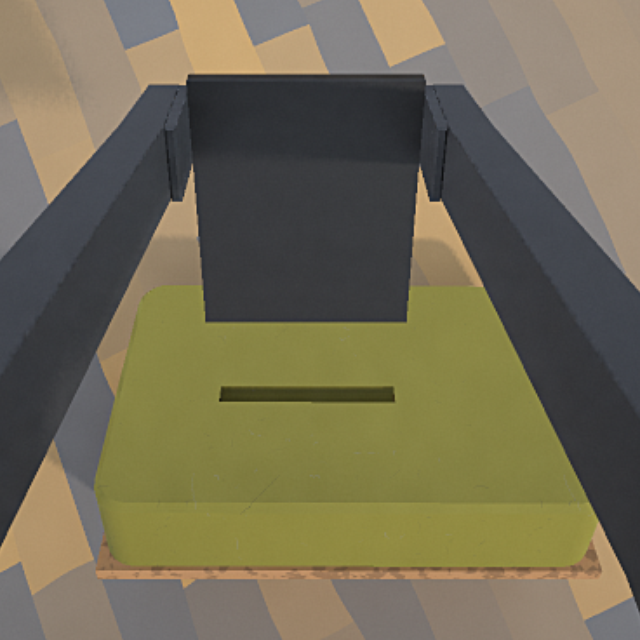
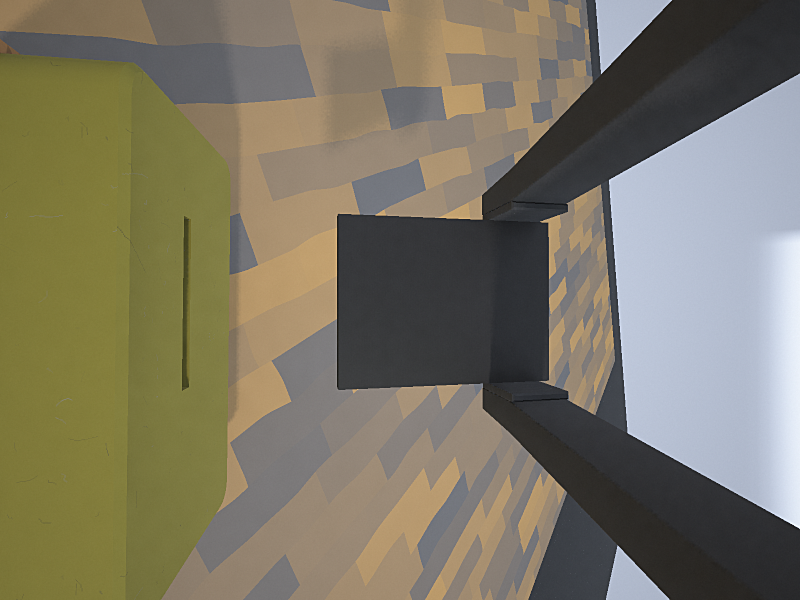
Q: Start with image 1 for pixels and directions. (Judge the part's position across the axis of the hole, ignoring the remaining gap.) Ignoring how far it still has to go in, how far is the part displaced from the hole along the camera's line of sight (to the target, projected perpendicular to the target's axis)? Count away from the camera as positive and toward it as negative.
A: -11.1 mm
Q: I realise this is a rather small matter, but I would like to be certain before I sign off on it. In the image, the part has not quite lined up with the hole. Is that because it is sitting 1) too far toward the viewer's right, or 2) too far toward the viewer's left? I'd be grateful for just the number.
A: 2
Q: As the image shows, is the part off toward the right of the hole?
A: No
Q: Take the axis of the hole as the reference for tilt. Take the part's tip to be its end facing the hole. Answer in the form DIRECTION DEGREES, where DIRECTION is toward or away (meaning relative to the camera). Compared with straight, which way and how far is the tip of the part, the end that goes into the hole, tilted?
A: toward 6
